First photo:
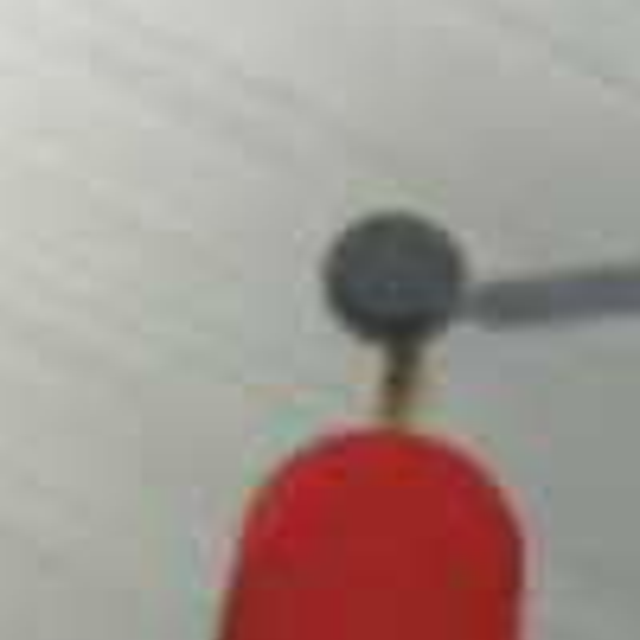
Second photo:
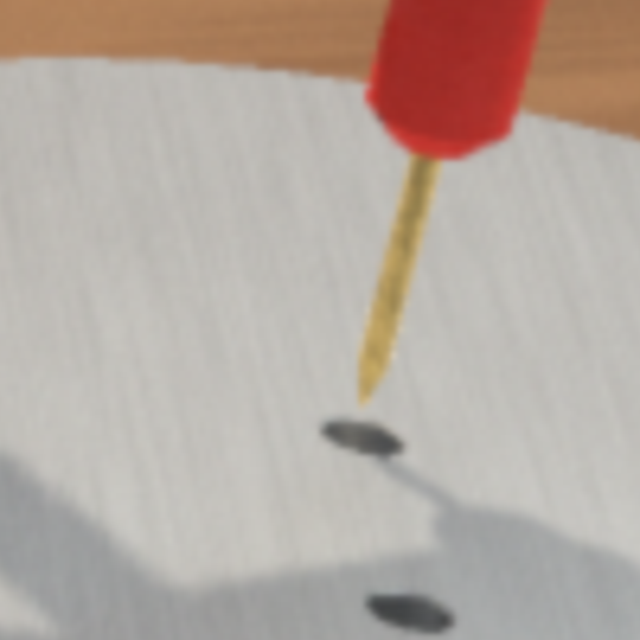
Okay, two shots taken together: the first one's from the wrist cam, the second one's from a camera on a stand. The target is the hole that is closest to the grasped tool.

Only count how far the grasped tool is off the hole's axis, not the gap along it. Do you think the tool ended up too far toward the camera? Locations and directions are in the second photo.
Yes
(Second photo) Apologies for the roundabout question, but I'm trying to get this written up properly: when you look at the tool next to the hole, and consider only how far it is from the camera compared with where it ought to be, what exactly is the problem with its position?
It's too close to the camera
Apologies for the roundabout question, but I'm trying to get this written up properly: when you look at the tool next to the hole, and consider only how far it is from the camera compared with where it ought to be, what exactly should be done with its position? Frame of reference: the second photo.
Move it farther from the camera
